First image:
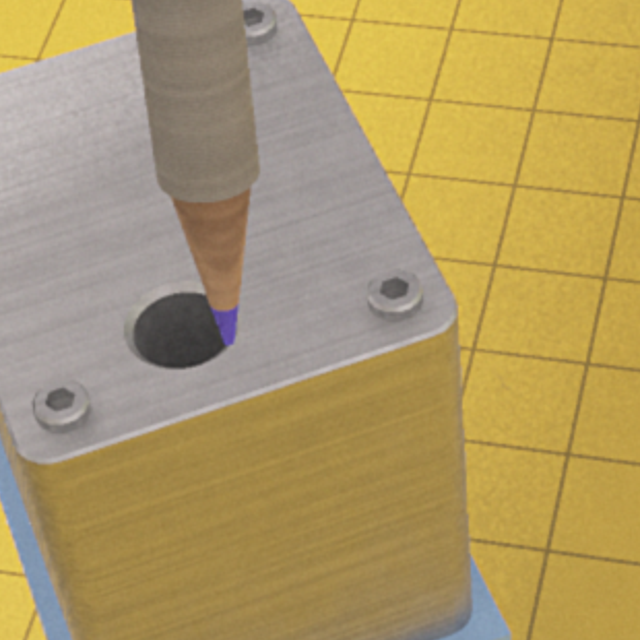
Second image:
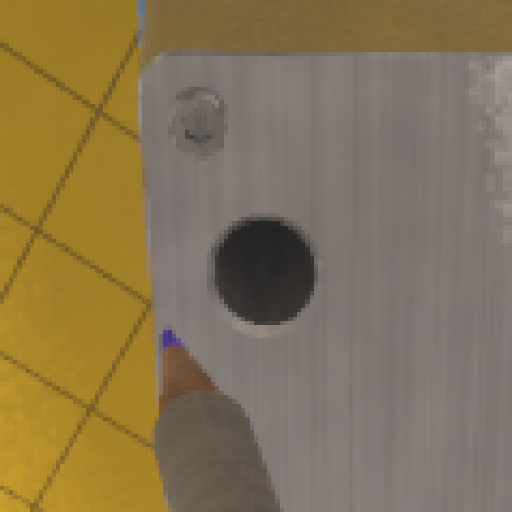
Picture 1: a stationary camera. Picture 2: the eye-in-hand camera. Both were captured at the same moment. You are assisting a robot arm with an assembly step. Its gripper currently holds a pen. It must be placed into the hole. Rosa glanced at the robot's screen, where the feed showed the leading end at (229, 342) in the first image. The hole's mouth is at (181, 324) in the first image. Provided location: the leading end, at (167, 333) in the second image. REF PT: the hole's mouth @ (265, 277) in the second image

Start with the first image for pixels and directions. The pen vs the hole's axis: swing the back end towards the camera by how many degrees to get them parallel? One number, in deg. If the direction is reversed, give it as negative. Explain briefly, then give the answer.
Leading end at (229, 342)
30 mm back along its center line: (194, 59)
If it were straight, that would be at (187, 105)
The difference has a component of 49.7 px away from the camera
At about 8.3 px/mm, that's 49.7 / 8.3 = 6.0 mm
Its back end leans asin(6.0 / 30) = 12° that way, so its leading end points towards the camera
Final answer: +12

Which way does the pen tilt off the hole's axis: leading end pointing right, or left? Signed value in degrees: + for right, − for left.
-2

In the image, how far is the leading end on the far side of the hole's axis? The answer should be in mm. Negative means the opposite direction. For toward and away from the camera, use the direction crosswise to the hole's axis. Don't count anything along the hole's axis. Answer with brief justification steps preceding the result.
The first image: leading end at (229, 342), hole at (181, 324)
The second image: leading end at (167, 333), hole at (265, 277)
Let g be the gap along the axis, d the offset away from the first image's camera, and s the offset to the right in the first image
s ≈ 4.2 mm
In the first image it looks -2.5 mm out along the axis: 0.66 g + 0.75 d - 0.01 s = -2.5
In the second image it looks -9.3 mm across the axis (right is positive): 0.99 d - 0.15 s = -9.3
Solving: g = 6.2 mm, d = -8.8 mm
Final answer: -8.8
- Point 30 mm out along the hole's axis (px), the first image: (135, 97)
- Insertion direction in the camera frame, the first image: [0.09, 0.59, 0.80]
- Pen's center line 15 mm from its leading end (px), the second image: (195, 417)
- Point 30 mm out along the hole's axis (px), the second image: (266, 422)
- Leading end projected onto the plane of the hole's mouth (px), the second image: (168, 304)
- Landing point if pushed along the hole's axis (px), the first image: (237, 384)

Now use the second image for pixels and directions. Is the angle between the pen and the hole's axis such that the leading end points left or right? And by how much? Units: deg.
11° left
